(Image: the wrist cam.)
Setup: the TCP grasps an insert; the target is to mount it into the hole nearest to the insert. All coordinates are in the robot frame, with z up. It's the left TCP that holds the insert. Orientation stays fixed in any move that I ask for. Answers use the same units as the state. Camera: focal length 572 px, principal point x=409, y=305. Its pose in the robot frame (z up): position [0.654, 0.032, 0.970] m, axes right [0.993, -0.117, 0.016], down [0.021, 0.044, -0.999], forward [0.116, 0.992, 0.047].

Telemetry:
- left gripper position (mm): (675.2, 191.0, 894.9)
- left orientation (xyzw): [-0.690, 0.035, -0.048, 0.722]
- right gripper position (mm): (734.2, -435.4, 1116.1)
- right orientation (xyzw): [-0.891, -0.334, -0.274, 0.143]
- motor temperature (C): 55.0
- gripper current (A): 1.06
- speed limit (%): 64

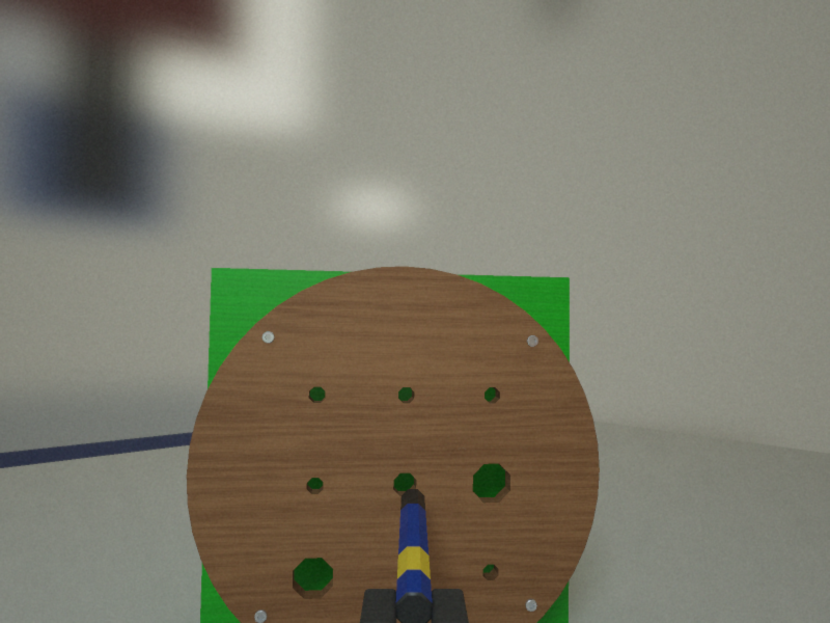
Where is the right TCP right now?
(734.2, -435.4, 1116.1)
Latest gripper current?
1.06 A
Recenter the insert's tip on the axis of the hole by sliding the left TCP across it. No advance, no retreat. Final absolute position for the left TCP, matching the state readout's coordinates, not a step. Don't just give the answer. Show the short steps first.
Now at (675.2, 191.0, 894.9)
Move by (-2.1, 0.0, 3.4)
x: 675.2 - 2.1 = 673.1
y: 191.0 + 0.0 = 191.0
z: 894.9 + 3.4 = 898.3
Answer: (673.1, 191.0, 898.3)
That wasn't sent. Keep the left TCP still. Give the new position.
(675.2, 191.0, 894.9)
